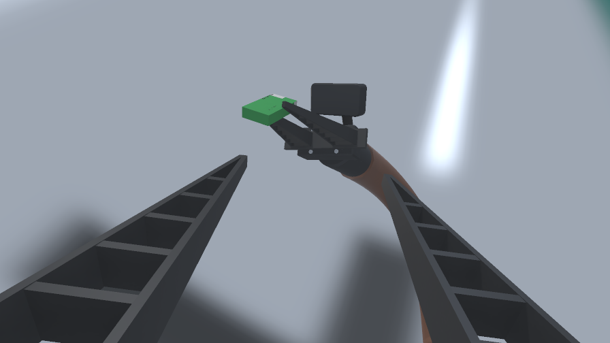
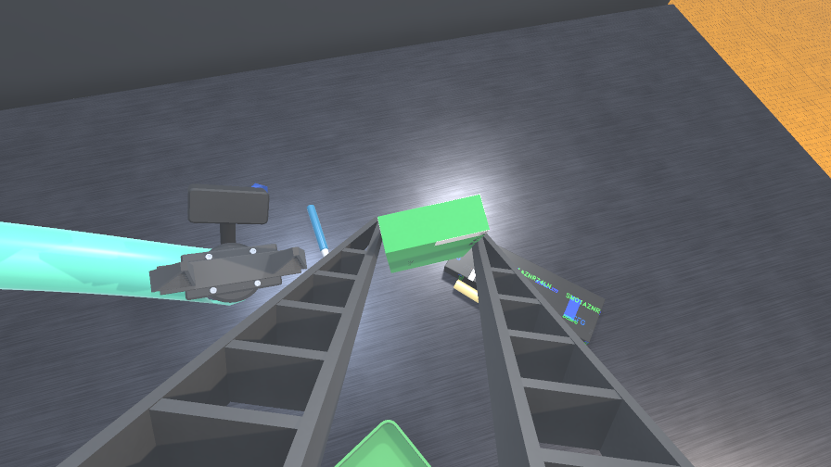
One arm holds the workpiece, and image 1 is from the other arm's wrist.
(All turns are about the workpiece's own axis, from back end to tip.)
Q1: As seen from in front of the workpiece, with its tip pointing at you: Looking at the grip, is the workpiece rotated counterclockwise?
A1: No
